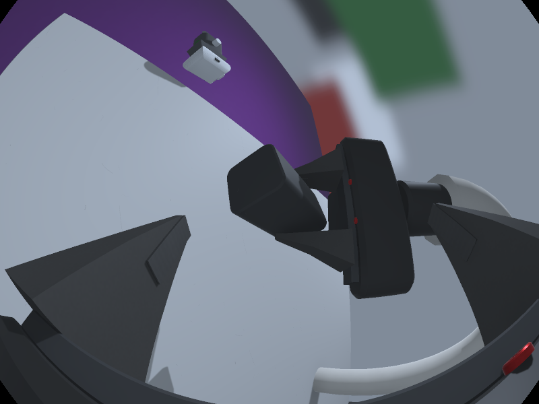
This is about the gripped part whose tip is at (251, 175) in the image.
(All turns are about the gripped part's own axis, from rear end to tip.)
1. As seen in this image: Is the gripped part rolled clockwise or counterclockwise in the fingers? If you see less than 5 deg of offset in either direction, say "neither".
counterclockwise
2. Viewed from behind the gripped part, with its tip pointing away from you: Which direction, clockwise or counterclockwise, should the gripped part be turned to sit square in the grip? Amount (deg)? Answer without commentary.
19 deg counterclockwise
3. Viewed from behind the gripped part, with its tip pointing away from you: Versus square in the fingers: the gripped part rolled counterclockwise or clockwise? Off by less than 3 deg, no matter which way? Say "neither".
clockwise
